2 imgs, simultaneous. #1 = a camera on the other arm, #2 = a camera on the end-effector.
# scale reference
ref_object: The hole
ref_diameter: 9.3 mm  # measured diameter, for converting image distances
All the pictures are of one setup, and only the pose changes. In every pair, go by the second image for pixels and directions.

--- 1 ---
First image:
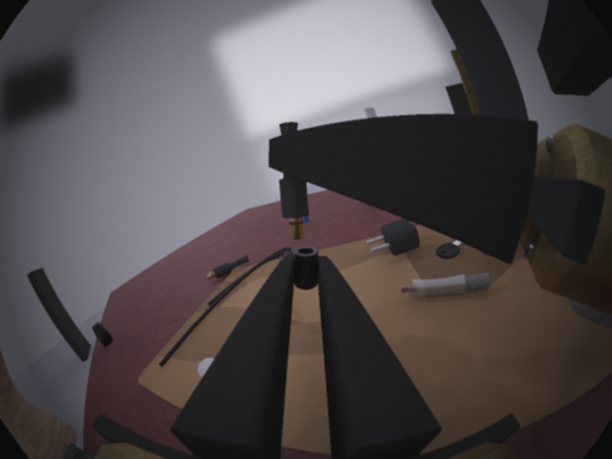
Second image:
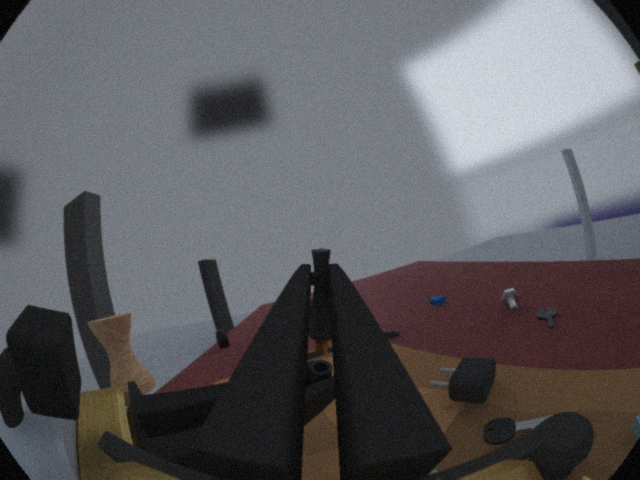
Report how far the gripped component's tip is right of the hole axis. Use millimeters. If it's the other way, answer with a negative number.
0

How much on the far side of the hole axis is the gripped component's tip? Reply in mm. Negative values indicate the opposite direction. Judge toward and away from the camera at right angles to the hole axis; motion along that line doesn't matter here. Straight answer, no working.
8

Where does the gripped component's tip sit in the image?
[321, 352]

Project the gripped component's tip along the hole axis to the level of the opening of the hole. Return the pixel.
[321, 358]

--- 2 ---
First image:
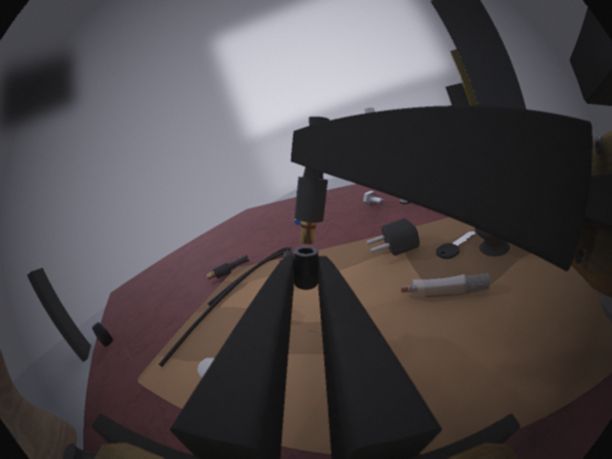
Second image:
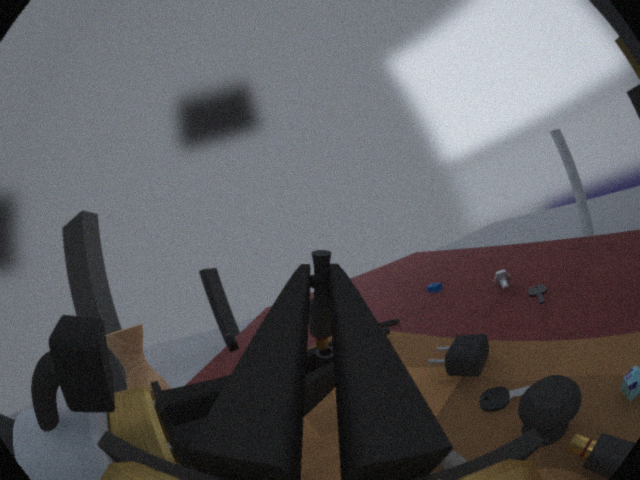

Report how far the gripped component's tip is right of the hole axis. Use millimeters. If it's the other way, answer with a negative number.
-2

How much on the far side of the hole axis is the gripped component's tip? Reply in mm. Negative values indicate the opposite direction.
-3

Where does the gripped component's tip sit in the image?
[321, 346]

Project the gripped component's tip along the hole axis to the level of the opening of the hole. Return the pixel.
[322, 354]

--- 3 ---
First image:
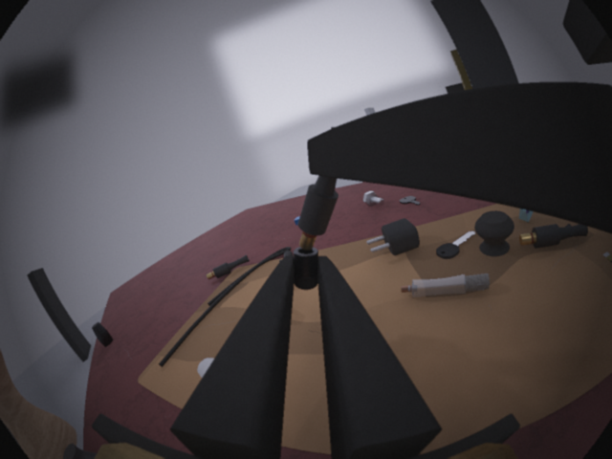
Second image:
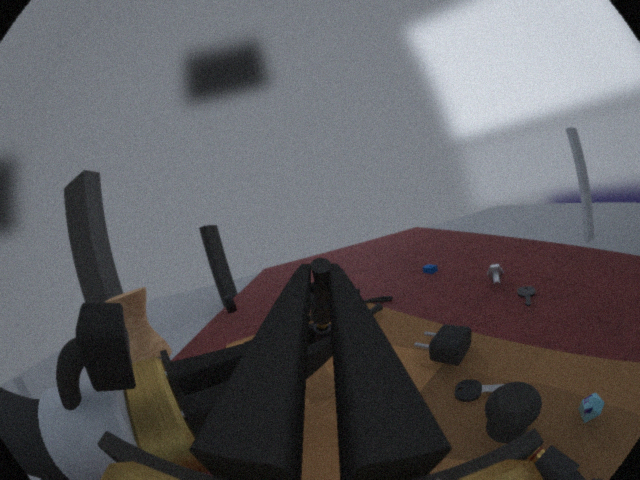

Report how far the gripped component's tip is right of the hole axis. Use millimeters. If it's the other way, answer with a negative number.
0

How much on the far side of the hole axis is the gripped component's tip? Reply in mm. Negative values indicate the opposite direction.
0

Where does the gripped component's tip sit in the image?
[322, 323]

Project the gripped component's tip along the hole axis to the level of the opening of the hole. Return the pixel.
[322, 326]

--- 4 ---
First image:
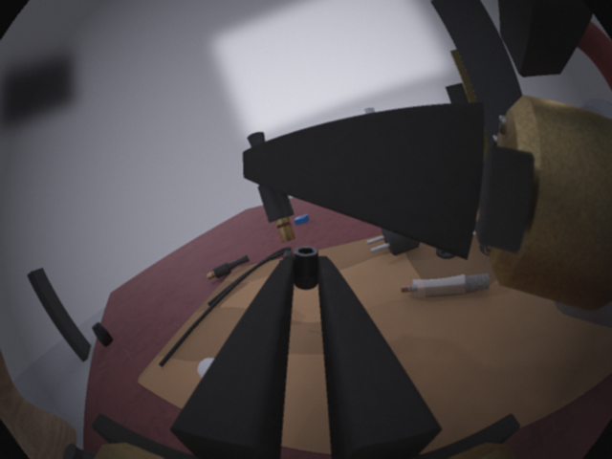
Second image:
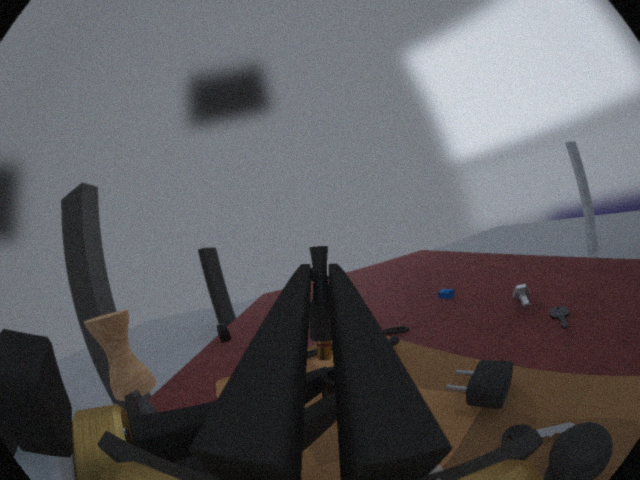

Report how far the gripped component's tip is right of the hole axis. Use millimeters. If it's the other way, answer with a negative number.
-6

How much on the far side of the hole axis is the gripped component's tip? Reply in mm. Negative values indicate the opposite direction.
9

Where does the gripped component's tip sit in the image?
[324, 358]

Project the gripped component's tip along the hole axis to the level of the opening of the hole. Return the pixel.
[324, 364]

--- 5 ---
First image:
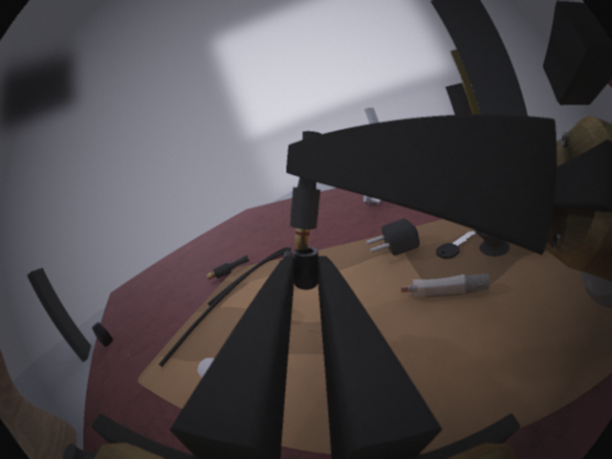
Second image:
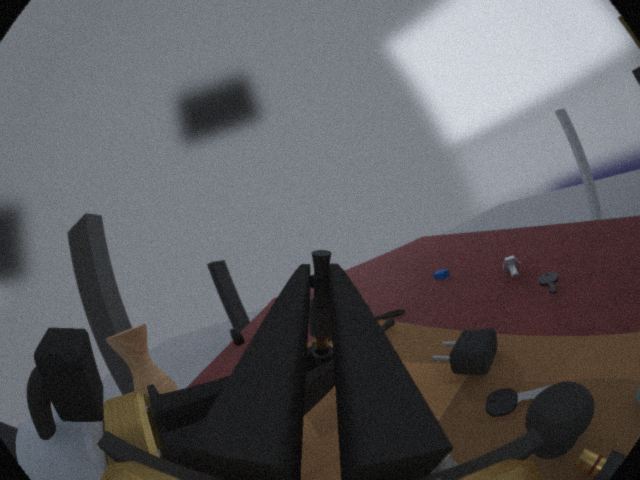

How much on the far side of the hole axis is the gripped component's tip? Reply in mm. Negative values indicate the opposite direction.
4

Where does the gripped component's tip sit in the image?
[321, 346]

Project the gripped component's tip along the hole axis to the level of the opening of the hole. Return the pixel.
[321, 347]
